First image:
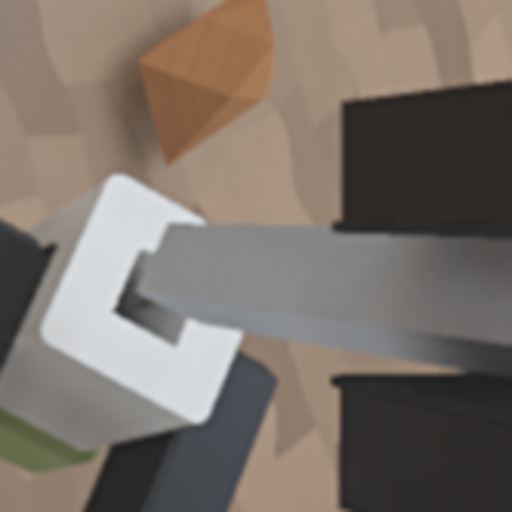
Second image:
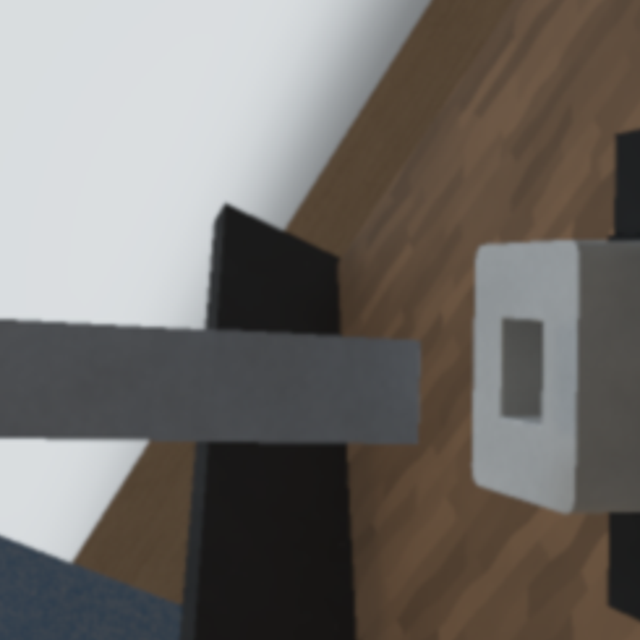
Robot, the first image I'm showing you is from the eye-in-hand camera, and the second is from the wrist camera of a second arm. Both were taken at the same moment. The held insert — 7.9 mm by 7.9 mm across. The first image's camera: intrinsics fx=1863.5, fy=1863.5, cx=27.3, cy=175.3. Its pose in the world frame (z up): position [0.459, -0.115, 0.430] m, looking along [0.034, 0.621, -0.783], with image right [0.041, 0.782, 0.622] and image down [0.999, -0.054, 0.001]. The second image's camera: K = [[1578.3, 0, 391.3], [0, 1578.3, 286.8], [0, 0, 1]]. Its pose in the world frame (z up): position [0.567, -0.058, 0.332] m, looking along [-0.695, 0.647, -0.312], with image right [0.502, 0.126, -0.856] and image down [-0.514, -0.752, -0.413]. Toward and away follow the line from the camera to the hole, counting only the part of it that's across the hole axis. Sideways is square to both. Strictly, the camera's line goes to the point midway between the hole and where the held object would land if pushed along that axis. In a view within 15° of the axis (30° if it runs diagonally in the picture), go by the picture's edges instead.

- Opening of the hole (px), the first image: (157, 297)
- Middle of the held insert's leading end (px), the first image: (184, 273)
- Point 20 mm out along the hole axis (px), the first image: (235, 264)
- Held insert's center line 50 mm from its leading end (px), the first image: (406, 296)
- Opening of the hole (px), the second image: (521, 370)
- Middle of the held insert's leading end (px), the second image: (393, 391)
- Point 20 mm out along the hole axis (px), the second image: (282, 370)
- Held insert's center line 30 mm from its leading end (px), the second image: (22, 379)
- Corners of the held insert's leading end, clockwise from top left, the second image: (370, 342), (422, 340), (419, 444), (367, 440)
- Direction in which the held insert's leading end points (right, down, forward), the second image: [0.85, 0.06, 0.52]
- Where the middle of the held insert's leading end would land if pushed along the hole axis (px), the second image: (521, 391)
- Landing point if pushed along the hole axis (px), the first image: (144, 291)
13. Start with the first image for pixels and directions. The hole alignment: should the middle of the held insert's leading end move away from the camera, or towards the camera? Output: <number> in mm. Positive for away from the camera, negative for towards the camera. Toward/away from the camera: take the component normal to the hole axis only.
1.2
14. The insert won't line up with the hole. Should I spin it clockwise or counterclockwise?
Spin it 3.2° clockwise.
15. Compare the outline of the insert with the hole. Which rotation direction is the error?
Counterclockwise
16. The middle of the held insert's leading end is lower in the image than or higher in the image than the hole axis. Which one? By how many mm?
Higher, 1.2 mm
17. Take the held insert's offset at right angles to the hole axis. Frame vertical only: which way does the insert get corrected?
Toward the bottom
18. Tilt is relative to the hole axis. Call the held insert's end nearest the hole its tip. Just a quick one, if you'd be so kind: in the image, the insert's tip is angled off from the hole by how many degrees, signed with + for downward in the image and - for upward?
-9.8°
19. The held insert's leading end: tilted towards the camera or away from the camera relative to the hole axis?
Away
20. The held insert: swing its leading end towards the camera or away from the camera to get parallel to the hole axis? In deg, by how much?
Towards, 7.8°
